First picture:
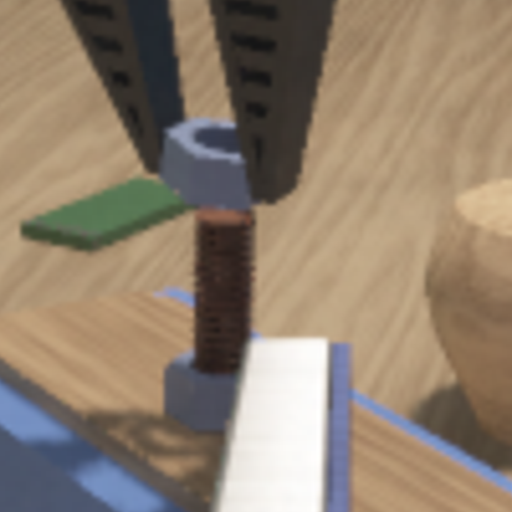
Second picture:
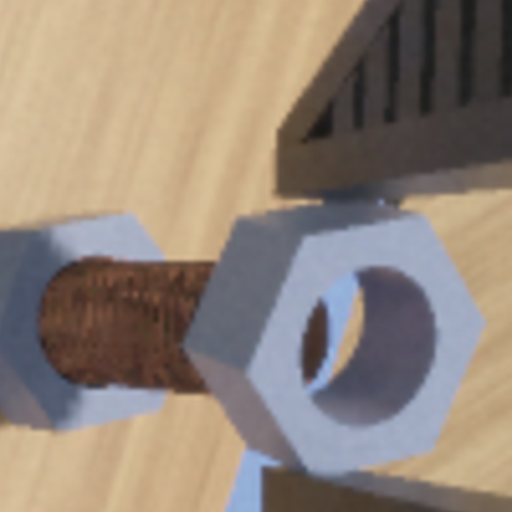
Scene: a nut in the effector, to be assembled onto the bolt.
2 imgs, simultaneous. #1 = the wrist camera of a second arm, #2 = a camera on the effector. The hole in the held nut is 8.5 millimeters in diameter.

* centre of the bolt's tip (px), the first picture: [224, 212]
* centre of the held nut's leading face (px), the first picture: [217, 189]
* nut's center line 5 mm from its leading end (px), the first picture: [222, 153]
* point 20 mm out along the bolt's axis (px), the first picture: [227, 58]
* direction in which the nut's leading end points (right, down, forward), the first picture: [-0.16, 0.90, 0.40]
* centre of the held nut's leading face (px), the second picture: [297, 320]
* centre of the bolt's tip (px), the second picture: [275, 333]
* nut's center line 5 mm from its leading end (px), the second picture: [349, 339]
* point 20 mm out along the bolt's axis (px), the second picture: [506, 347]
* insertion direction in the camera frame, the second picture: [-0.47, -0.01, 0.88]
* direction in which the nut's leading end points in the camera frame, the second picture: [-0.45, -0.18, 0.87]
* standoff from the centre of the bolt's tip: 3.1 mm
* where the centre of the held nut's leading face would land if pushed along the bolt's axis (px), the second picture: [266, 319]
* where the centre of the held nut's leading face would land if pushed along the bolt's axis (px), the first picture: [217, 212]

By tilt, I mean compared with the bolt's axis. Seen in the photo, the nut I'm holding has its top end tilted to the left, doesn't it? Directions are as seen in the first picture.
No

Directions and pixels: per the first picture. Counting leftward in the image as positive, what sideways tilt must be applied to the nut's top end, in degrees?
7°

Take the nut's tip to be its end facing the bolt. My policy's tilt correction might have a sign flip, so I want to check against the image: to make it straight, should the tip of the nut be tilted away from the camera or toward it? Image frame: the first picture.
The tip should be tilted toward the camera.

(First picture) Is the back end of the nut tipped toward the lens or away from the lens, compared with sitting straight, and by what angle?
Toward the lens, 7°
